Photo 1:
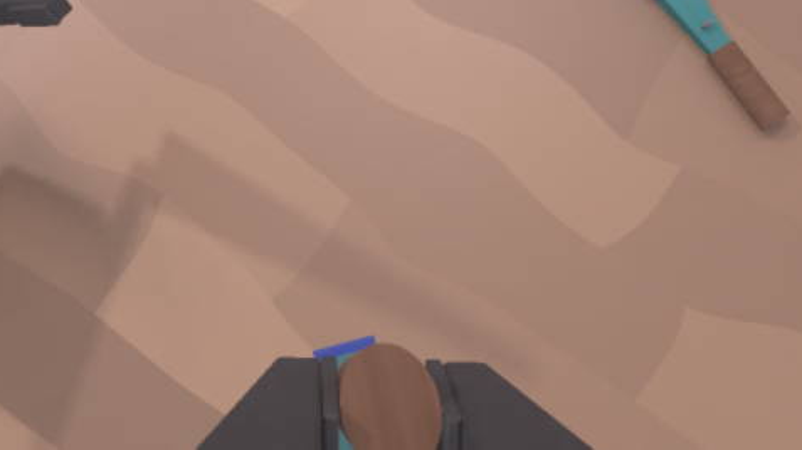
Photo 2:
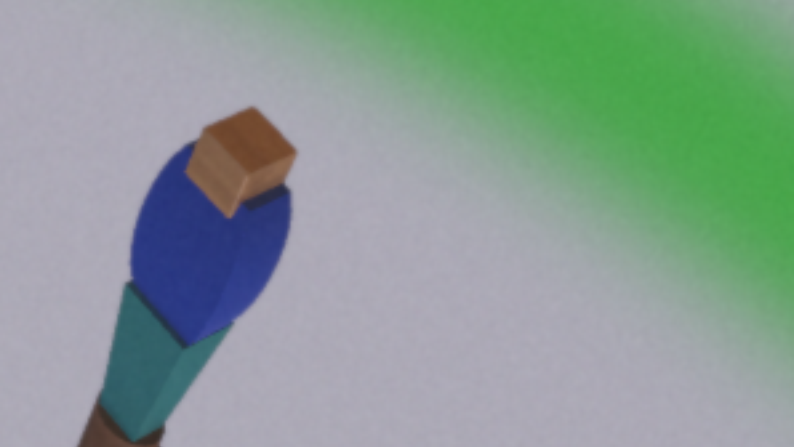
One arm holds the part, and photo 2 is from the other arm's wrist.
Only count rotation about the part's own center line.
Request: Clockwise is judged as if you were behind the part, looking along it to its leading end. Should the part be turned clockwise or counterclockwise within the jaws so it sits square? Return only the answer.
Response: Clockwise

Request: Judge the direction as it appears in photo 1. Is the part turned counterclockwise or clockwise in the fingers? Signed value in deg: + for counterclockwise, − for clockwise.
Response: +16
